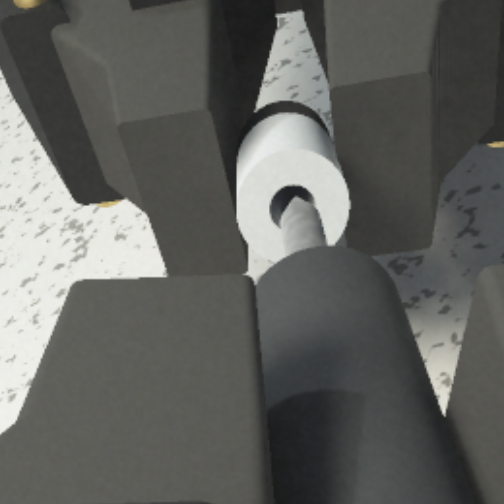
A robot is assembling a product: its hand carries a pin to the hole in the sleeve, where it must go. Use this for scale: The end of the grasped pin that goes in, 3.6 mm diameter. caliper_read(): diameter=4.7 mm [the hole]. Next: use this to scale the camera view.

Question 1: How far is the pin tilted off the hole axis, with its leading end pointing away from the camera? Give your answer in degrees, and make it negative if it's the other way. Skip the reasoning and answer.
-5
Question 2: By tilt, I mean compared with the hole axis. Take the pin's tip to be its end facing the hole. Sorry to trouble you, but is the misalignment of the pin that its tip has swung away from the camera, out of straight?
No
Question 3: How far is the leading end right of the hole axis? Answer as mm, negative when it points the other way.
0.4
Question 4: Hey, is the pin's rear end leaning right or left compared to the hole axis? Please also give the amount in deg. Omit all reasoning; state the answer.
Right, 1 degree
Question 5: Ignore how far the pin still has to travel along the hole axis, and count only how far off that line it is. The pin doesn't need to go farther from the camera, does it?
Yes, it does.
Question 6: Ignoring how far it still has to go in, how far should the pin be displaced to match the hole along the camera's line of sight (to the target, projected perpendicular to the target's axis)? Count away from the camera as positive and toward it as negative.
+2.5 mm
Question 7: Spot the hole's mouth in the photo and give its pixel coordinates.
[292, 208]
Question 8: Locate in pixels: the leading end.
[295, 199]
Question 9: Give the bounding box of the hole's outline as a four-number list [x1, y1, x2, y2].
[269, 184, 316, 232]
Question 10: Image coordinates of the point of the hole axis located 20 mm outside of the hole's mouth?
[303, 278]
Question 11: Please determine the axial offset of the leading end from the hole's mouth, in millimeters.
6.1 mm
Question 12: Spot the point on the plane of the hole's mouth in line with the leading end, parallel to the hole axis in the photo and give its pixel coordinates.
[292, 182]
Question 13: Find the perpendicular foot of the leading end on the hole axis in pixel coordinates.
[295, 227]
